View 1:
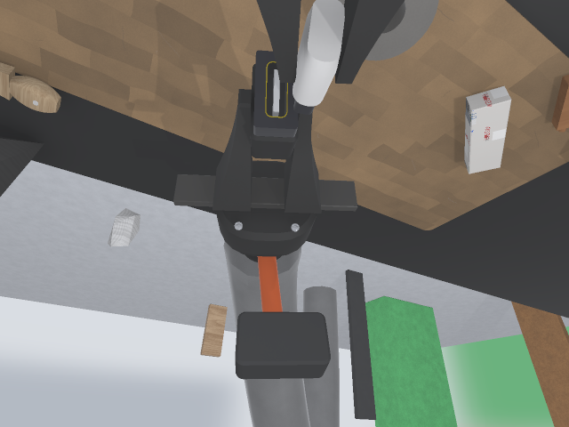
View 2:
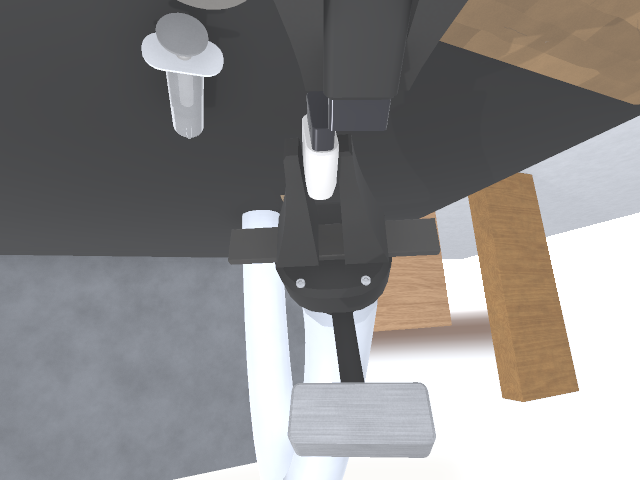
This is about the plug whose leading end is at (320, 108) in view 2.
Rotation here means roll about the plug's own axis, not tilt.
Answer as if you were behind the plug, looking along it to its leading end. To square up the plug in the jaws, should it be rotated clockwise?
no

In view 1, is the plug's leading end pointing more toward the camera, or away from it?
away

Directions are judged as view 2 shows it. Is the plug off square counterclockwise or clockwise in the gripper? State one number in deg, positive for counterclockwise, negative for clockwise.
7

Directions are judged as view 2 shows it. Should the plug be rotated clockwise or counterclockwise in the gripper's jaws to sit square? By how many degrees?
clockwise, 7 deg

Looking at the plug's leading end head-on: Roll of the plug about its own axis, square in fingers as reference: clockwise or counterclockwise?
counterclockwise
